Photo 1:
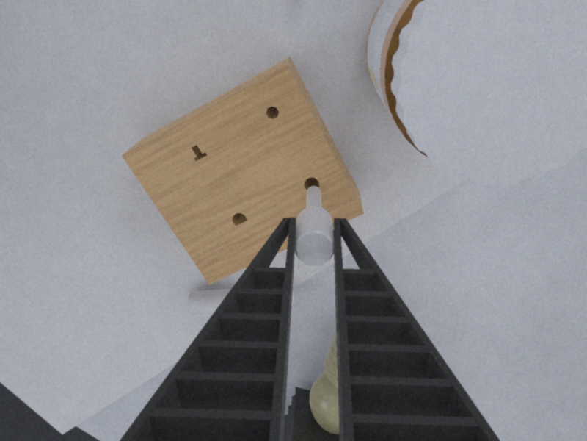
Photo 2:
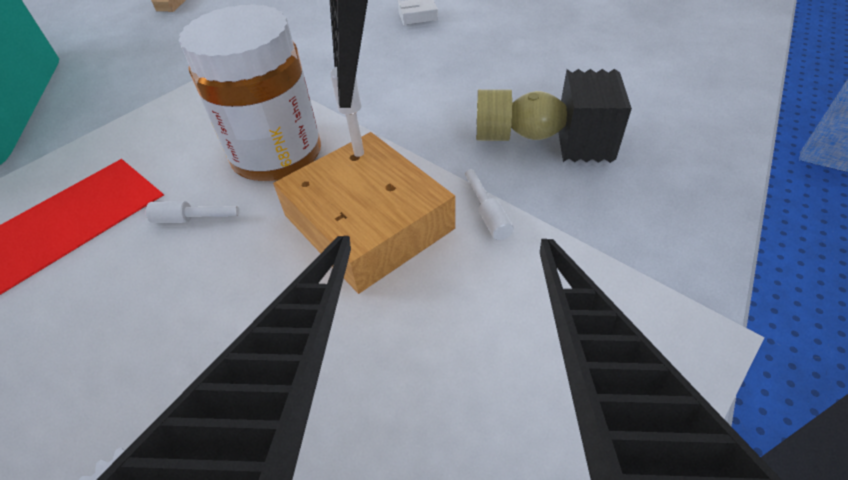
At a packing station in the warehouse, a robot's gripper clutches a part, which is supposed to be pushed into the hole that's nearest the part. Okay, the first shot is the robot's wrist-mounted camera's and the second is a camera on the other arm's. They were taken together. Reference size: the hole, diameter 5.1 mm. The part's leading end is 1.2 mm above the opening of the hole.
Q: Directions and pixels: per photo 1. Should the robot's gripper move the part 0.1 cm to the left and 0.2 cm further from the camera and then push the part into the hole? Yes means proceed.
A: No. That move goes the wrong way. Move the part 0.1 cm to the left and 0.2 cm nearer to the camera. Then slide it straight in.
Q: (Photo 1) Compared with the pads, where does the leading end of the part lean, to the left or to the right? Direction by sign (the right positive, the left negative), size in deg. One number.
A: -1
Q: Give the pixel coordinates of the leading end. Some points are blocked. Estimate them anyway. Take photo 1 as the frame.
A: (313, 192)
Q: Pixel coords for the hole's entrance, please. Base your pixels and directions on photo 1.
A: (311, 184)
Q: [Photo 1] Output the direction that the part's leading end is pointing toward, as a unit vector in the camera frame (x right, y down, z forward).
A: [0.03, -0.39, 0.92]
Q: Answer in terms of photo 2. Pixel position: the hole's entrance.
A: (354, 157)
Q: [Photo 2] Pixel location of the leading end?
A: (359, 153)
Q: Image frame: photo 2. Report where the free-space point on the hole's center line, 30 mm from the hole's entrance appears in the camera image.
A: (344, 102)
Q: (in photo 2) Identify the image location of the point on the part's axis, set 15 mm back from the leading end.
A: (353, 127)
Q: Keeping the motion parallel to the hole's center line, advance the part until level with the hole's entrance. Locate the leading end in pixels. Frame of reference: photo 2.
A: (359, 155)
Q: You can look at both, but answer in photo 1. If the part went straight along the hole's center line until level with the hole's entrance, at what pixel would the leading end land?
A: (313, 191)
